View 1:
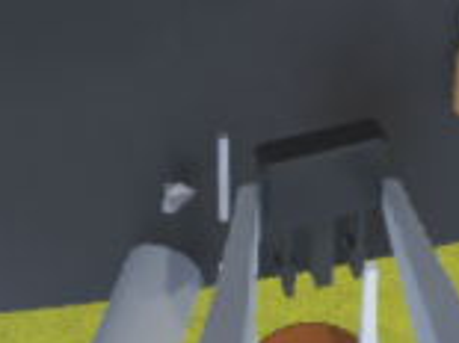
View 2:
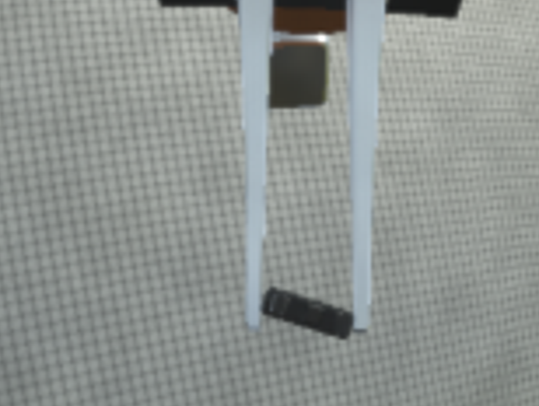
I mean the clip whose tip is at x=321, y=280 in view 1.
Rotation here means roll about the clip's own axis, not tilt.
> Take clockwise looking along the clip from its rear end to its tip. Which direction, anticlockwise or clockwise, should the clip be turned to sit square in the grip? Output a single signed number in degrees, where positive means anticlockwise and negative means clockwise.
-16.0

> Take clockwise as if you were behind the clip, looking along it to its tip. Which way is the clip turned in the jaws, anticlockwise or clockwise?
Anticlockwise

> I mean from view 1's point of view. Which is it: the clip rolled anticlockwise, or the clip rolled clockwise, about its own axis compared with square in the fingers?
Anticlockwise

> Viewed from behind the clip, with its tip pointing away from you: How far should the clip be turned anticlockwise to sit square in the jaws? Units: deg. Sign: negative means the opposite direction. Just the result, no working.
-16.0
